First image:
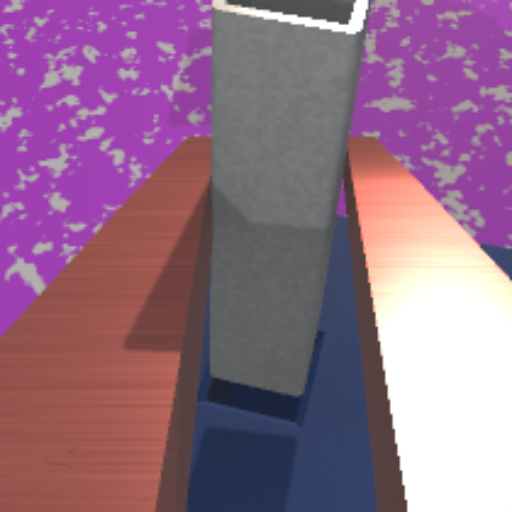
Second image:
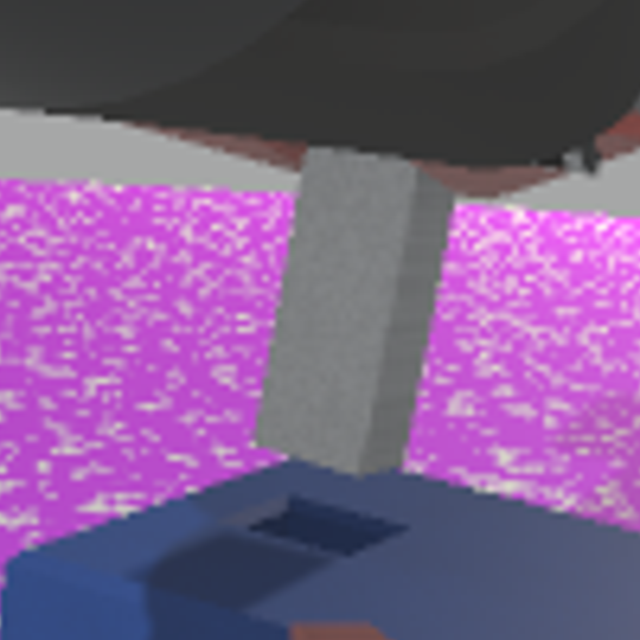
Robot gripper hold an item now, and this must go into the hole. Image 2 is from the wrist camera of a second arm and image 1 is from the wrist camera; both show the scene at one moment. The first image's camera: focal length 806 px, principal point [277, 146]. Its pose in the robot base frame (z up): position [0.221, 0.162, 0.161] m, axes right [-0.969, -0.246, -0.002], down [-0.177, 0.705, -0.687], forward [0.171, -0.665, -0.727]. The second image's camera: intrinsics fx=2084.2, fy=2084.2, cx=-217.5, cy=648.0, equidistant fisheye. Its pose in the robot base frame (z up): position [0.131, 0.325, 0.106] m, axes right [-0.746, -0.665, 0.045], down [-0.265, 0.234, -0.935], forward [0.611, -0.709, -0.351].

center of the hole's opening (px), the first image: [261, 366]
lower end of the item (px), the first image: [265, 346]
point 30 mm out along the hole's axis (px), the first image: [258, 264]
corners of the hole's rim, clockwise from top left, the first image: [231, 318], [315, 337], [295, 418], [205, 396]
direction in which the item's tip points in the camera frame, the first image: [-0.06, 0.73, 0.68]
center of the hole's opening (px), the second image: [316, 524]
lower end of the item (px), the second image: [328, 454]
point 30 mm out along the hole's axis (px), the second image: [344, 287]
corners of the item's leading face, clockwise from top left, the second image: [248, 443], [301, 433], [406, 464], [358, 476]
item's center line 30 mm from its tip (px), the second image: [374, 214]
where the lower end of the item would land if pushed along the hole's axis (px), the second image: [319, 528]
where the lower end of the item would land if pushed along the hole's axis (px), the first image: [266, 374]
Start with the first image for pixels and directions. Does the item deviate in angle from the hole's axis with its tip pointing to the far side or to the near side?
near side
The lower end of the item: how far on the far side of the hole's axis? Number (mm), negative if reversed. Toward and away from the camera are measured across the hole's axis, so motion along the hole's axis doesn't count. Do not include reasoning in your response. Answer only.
-1.6
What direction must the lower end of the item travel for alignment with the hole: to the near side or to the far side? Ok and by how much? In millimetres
far side, 1.6 mm
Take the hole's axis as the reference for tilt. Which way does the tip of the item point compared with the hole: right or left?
Left
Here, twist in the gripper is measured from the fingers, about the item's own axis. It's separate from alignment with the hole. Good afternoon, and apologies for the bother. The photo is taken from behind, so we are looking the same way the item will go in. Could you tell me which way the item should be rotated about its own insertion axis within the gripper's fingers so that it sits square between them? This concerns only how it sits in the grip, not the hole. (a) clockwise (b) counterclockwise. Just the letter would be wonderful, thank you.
b
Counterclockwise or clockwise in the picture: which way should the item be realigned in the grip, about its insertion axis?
counterclockwise
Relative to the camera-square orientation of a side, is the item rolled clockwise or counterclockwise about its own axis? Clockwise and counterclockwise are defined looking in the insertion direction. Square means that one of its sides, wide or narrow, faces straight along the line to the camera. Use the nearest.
clockwise
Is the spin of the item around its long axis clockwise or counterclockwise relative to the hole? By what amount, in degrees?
counterclockwise, 2°
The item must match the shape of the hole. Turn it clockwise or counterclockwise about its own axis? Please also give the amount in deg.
clockwise, 2°
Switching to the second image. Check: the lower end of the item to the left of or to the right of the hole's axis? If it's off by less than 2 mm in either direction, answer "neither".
neither
